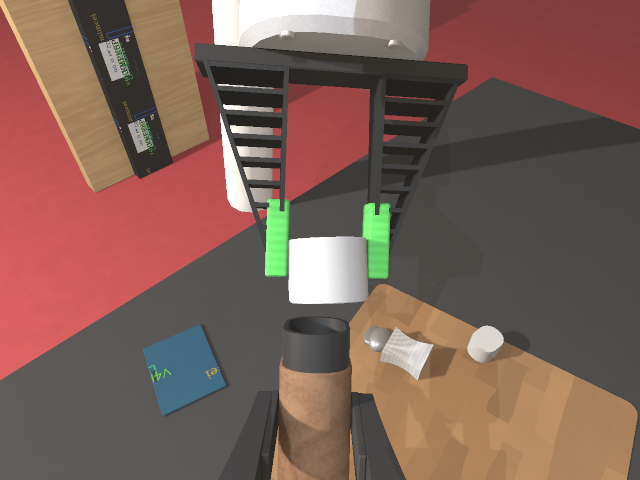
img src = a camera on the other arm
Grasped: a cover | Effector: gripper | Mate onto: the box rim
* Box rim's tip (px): (316, 324)
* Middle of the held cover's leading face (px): (327, 300)
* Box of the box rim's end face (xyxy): [283, 316, 350, 335]
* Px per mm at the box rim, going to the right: 2.9
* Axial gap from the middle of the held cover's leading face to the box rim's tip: 7.9 mm
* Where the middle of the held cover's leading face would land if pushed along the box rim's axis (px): (327, 322)
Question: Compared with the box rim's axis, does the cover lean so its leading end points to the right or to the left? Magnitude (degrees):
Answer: 3° right
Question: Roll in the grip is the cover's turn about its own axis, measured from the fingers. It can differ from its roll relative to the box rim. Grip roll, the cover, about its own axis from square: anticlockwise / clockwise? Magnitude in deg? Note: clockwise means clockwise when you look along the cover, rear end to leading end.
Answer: 0°
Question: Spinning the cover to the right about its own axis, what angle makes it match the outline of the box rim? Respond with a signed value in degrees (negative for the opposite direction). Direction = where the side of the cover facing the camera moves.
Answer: -6
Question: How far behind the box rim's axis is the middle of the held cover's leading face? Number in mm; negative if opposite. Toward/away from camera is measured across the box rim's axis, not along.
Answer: 5.0
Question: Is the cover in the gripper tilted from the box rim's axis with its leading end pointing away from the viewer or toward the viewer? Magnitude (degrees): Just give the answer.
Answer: 5° toward
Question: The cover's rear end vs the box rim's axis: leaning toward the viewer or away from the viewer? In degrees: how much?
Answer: 5° away
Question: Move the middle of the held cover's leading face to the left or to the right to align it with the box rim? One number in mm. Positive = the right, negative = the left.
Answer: -3.6
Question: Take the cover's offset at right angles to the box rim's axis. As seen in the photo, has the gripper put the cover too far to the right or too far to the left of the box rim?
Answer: It has put it too far to the right.
